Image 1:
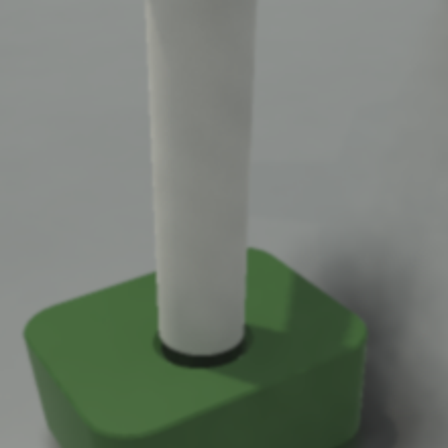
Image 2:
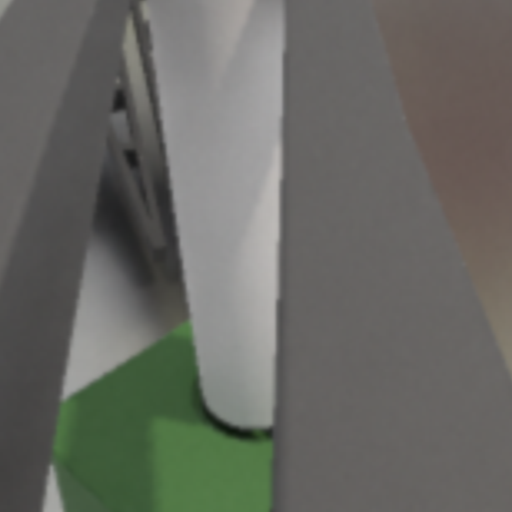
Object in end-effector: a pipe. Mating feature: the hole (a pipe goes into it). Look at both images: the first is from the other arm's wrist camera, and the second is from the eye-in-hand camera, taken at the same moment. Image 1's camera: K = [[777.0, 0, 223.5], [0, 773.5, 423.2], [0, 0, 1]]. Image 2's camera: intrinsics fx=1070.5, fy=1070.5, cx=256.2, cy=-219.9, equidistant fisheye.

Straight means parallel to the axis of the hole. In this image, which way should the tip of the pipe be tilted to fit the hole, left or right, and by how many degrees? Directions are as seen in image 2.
Left, 4 degrees
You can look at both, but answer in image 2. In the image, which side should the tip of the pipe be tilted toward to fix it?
Left
